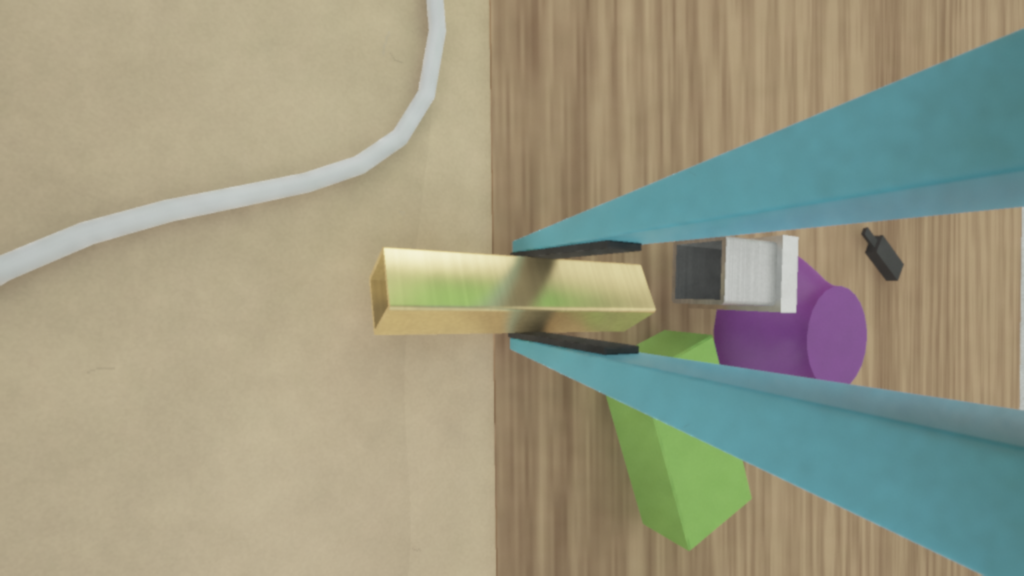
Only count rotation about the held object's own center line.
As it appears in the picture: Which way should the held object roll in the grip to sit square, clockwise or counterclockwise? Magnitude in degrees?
clockwise, 27°
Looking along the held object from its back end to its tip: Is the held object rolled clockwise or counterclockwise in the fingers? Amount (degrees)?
counterclockwise, 27°
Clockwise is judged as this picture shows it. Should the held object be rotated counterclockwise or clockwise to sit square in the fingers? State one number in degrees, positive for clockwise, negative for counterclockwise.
27
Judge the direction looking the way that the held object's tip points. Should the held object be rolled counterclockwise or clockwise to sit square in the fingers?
clockwise
